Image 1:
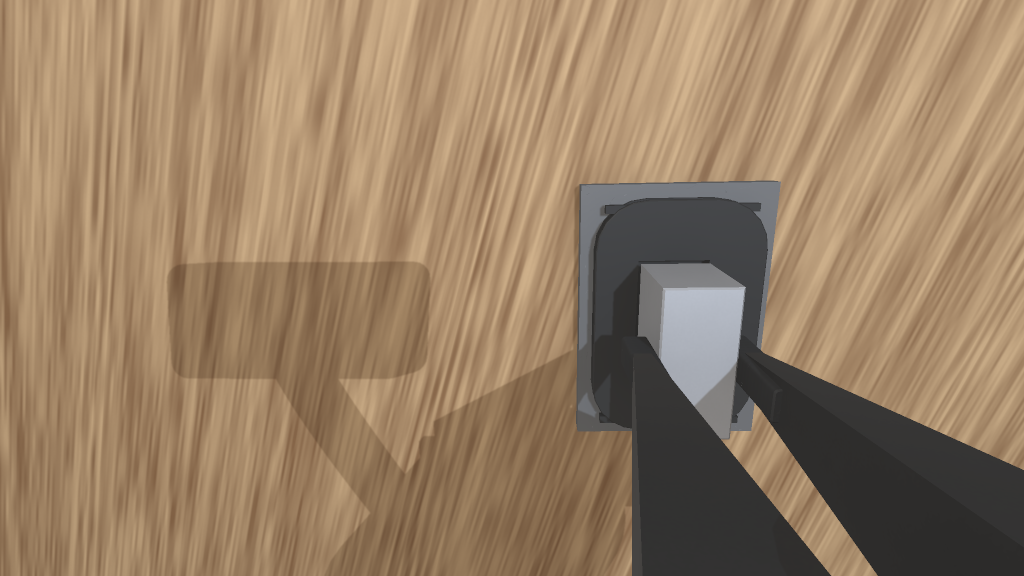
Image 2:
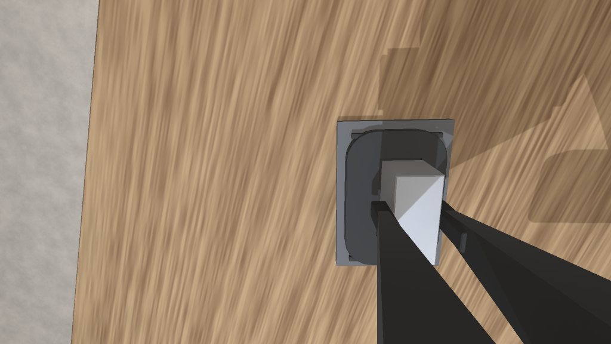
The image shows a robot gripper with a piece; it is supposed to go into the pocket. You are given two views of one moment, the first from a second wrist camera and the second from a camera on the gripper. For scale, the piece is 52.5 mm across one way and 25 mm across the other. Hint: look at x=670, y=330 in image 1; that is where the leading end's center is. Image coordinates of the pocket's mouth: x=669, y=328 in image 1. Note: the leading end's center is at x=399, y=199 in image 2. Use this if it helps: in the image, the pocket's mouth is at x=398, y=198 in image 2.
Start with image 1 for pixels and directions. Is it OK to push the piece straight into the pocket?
Yes. It's lined up and straight, so push it straight in.
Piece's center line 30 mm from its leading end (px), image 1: x=694, y=362
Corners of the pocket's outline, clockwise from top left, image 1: x=638, y=261, x=709, y=260, x=698, y=391, x=632, y=391
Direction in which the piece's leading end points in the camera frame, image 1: [0.04, -0.27, 0.96]
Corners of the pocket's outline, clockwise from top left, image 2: x=379, y=158, x=422, y=157, x=415, y=235, x=376, y=236
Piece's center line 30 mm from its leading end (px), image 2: x=414, y=219
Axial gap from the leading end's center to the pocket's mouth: 2 mm
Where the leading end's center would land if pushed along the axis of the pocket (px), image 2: x=398, y=198
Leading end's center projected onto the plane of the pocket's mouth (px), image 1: x=669, y=328
